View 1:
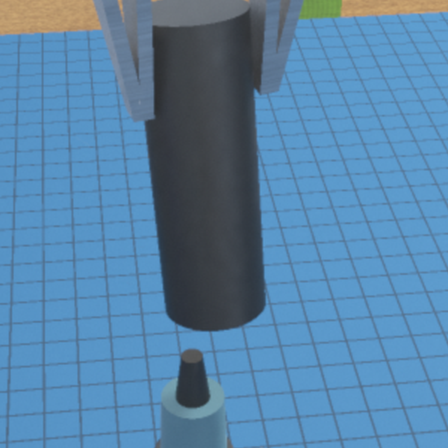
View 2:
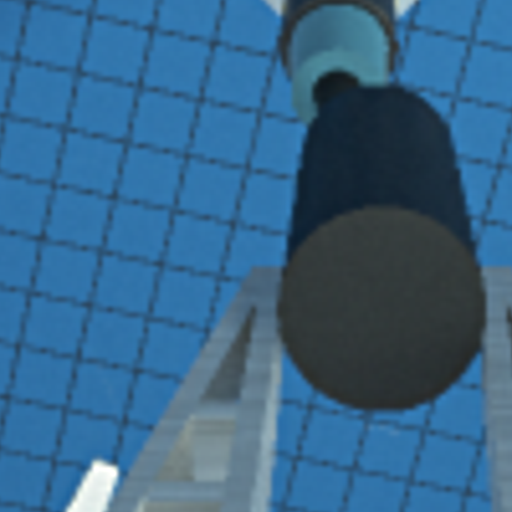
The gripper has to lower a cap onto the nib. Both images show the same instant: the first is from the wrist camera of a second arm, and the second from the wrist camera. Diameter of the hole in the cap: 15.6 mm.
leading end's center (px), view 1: x=215, y=306
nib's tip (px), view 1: x=191, y=355
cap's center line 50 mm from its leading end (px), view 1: x=193, y=43
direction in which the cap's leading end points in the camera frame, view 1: [0.07, 0.84, 0.54]
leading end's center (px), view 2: x=378, y=159
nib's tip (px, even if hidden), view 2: x=337, y=126
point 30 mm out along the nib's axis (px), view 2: x=335, y=234
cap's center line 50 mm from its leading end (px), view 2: x=381, y=290
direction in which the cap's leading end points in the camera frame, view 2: [0.00, -0.05, 1.00]
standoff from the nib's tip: 10.8 mm
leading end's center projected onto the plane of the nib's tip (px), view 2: x=376, y=124
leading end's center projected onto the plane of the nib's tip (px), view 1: x=215, y=348
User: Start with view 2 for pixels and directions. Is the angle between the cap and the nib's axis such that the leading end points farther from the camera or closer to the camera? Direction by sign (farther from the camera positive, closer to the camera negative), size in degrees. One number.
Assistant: 10
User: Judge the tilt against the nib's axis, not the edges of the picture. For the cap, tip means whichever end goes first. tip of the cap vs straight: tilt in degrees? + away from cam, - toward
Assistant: +10°
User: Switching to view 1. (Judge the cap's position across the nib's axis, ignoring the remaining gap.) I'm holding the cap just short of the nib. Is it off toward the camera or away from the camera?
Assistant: It's off away from the camera.
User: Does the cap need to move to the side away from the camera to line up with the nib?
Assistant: No
